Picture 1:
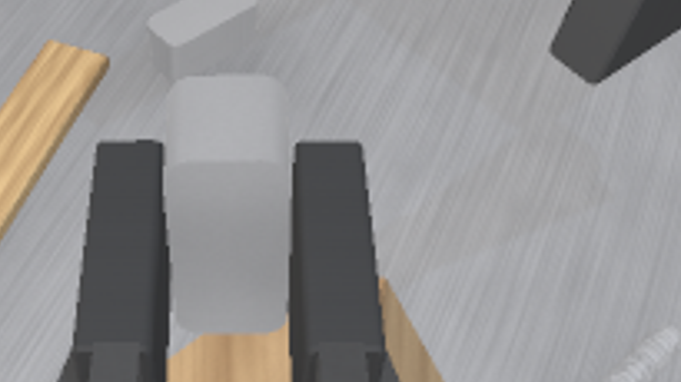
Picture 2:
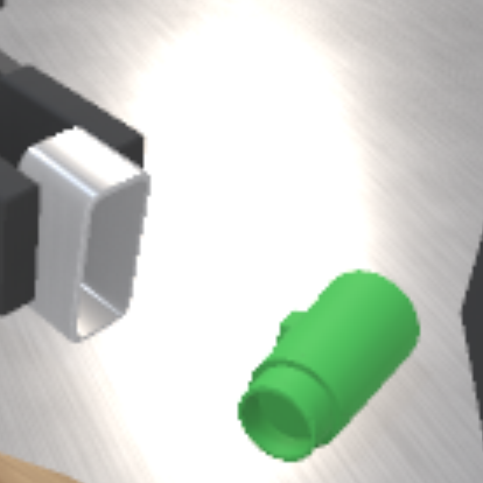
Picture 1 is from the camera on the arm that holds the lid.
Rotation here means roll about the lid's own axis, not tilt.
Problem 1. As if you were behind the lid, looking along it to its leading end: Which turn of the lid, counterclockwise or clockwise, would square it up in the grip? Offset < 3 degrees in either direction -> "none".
none
